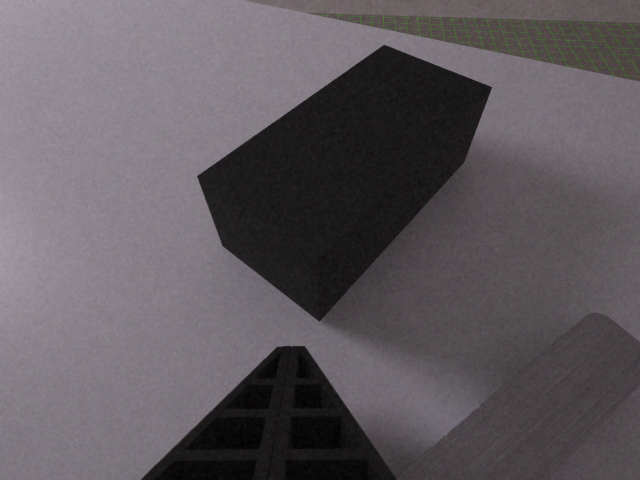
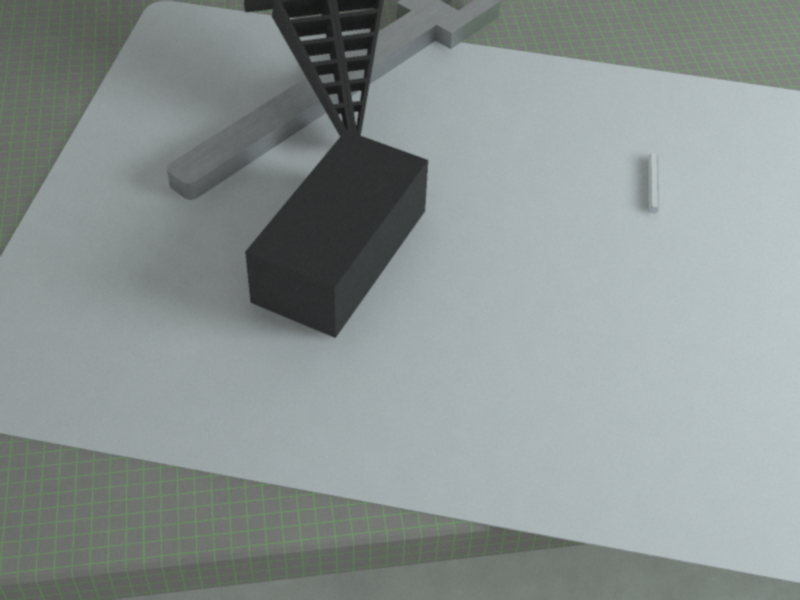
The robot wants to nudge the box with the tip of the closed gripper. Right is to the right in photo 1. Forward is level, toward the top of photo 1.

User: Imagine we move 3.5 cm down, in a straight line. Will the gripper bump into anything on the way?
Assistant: Yes.
